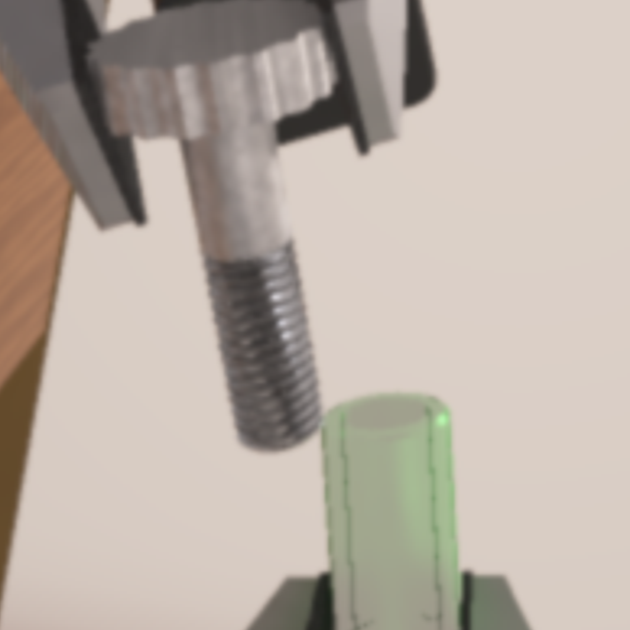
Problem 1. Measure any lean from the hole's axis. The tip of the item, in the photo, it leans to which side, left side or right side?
right

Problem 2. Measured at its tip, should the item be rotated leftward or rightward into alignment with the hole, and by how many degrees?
Leftward, 5°

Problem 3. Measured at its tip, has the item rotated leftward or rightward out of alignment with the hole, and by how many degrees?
Rightward, 5°

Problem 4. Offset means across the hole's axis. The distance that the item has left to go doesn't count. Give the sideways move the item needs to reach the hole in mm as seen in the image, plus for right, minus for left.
+9.5 mm

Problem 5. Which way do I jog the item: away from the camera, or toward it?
away

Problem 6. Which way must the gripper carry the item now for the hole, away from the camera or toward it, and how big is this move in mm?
Away from the camera, 7.4 mm.

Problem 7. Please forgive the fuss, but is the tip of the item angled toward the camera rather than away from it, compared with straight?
No

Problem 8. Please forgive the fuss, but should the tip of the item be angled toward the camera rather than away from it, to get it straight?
Yes

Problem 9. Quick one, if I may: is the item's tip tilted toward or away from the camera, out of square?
Away
